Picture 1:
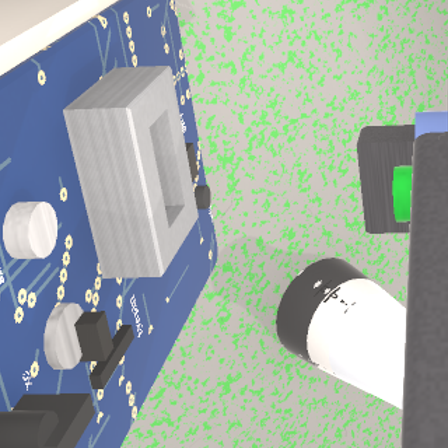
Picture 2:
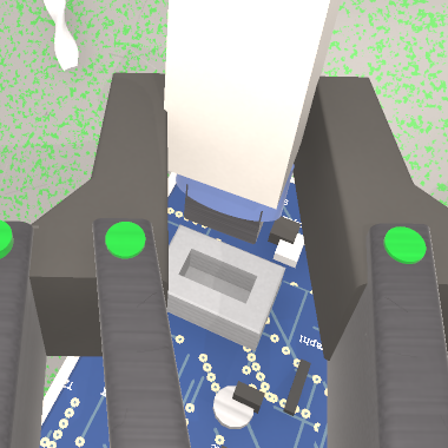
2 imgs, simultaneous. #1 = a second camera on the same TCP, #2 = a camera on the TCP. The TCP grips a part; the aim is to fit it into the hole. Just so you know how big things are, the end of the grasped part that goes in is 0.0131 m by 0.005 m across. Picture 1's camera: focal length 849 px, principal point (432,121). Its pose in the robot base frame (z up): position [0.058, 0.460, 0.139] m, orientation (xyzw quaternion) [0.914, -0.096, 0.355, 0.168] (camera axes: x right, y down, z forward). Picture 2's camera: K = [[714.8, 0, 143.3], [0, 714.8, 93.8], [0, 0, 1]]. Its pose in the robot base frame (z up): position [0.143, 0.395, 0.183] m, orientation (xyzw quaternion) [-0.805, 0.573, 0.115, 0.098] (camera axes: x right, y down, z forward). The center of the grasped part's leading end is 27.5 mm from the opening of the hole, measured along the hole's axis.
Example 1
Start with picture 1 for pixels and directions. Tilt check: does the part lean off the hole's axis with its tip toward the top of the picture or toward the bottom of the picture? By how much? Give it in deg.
0.0°
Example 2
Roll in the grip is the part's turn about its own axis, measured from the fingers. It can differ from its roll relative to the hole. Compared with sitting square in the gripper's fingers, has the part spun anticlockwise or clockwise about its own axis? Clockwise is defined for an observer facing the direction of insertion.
clockwise
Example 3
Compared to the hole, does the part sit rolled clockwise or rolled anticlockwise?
anticlockwise
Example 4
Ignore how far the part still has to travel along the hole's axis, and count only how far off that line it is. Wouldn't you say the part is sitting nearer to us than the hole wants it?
Yes
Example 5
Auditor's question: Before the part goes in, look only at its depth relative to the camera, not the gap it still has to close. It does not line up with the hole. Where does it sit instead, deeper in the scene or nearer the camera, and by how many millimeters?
Nearer the camera, 4.2 mm
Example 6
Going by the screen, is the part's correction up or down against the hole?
The correction is up on the screen.
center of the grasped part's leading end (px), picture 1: (363,180)
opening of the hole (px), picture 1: (168,168)
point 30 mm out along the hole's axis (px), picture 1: (385,161)
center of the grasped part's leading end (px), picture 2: (223,220)
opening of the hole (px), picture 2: (217,275)
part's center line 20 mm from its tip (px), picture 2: (235,149)
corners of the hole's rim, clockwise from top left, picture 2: (191,248), (257,276), (246,303), (178,274)
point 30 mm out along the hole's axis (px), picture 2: (232,191)
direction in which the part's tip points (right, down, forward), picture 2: [-0.01, 0.68, 0.73]
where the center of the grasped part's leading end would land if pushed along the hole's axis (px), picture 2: (211,295)
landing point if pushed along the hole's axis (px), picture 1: (156,187)
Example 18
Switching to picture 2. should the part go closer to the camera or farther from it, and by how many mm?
farther from the camera, 4.8 mm
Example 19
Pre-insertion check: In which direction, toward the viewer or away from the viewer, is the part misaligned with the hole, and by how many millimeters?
Toward the viewer, 4.8 mm
